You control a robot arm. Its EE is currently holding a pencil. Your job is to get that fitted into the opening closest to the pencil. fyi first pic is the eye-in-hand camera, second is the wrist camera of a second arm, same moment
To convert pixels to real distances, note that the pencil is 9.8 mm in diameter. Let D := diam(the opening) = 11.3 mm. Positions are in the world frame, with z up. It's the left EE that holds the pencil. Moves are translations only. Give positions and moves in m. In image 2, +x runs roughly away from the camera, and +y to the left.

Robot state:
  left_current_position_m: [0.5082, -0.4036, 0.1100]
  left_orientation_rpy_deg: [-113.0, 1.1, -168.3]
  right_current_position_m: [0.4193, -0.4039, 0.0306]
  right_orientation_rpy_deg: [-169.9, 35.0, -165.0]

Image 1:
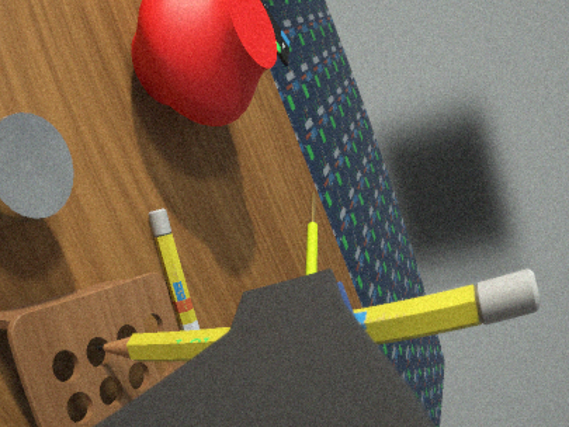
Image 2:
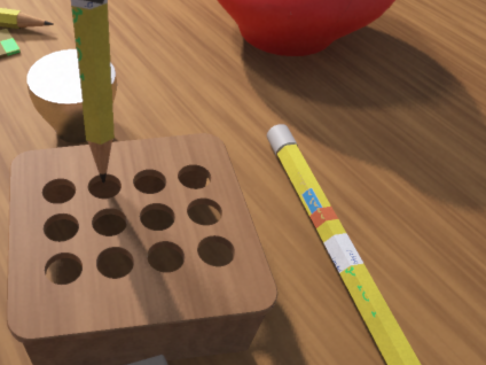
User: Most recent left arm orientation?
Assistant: [-113.0, 1.1, -168.3]
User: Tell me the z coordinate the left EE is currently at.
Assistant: 0.1100 m
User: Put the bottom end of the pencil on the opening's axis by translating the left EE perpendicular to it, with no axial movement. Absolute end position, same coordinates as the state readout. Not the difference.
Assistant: [0.5064, -0.4038, 0.1100]
